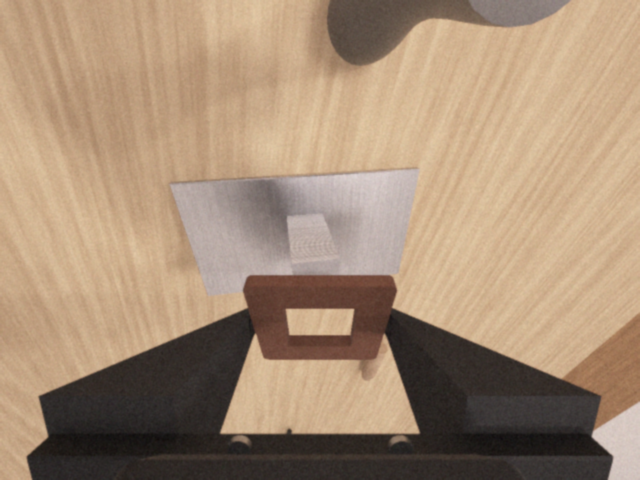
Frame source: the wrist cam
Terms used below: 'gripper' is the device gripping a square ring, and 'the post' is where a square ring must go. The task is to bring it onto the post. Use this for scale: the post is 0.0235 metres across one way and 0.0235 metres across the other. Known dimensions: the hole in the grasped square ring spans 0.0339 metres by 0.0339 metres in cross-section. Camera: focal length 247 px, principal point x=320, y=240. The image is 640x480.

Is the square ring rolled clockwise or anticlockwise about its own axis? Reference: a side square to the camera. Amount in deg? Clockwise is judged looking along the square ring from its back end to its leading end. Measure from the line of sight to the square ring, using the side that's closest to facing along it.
0°
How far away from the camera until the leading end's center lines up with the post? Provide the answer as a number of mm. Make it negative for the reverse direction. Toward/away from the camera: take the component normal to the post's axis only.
-17.7
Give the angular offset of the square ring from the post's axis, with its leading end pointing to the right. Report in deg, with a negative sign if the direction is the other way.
10
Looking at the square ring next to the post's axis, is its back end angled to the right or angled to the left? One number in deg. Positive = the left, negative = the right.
10
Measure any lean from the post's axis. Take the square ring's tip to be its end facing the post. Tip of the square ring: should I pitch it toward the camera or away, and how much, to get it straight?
Away, 6°
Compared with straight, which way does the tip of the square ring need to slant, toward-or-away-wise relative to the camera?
Away from the camera
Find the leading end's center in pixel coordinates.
x=319, y=317
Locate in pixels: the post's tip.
x=316, y=279
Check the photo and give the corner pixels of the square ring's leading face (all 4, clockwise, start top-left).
x=245, y=274, x=394, y=274, x=374, y=348, x=265, y=348
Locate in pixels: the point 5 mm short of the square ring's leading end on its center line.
x=319, y=326
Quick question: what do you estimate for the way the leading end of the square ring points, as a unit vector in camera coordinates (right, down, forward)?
[0.00, -0.63, 0.77]
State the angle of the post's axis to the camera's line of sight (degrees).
42
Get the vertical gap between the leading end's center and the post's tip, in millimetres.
9.2
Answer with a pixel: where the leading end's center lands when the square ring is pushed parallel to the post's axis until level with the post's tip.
x=317, y=304
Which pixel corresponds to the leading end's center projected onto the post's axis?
x=319, y=292
